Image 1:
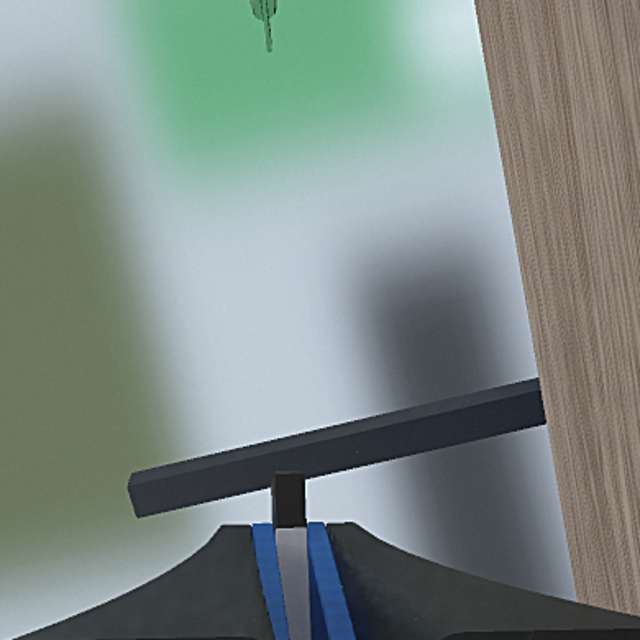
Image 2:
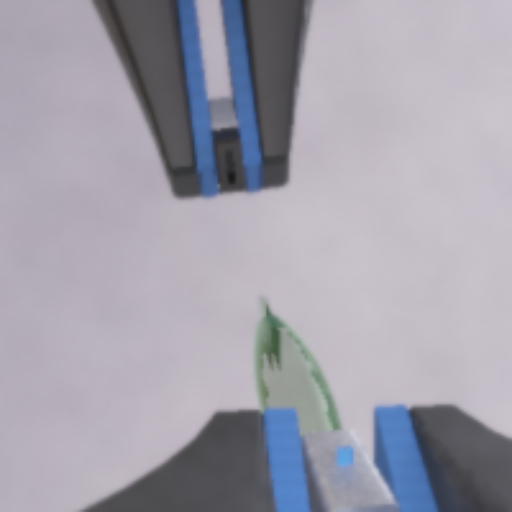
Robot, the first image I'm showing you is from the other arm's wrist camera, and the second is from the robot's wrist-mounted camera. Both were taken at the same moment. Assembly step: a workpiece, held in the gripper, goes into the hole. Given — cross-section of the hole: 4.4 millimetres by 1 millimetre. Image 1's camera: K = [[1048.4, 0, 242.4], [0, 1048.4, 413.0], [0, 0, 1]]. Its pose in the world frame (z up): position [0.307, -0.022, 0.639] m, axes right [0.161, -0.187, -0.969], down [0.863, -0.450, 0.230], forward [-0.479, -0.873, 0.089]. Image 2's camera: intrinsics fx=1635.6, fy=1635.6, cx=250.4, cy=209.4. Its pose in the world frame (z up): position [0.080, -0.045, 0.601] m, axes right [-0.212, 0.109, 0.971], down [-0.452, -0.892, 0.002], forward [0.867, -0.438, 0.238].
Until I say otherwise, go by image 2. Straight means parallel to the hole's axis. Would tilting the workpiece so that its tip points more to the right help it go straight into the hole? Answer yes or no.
yes

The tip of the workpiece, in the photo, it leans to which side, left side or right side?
left

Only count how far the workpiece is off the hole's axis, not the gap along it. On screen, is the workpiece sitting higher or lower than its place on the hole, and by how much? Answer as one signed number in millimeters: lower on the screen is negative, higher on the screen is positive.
+1 mm

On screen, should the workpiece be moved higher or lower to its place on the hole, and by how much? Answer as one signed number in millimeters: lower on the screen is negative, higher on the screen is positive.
-1 mm

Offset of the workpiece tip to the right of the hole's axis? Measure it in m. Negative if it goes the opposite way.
0.000

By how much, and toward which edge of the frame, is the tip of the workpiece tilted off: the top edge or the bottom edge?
2° toward the top edge

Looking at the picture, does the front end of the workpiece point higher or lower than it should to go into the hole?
higher
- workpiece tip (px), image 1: x=268, y=42
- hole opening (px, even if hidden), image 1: x=287, y=477
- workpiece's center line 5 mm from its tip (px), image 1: x=264, y=10
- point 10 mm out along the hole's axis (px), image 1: x=284, y=393
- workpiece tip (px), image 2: x=262, y=315
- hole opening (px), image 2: x=230, y=166
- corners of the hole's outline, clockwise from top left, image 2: x=224, y=150, x=232, y=149, x=236, y=183, x=228, y=184
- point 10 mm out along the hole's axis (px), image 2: x=234, y=188
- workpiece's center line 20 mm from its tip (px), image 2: x=298, y=411
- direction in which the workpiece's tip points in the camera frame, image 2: [-0.13, -0.31, 0.94]
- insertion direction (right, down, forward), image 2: [-0.06, -0.28, 0.96]
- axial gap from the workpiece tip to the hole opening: 0.057 m
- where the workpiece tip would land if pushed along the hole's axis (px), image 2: x=232, y=156
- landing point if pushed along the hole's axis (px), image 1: x=283, y=475

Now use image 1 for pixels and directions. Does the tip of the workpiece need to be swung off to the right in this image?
No.

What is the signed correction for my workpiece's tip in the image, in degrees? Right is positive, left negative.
-4°
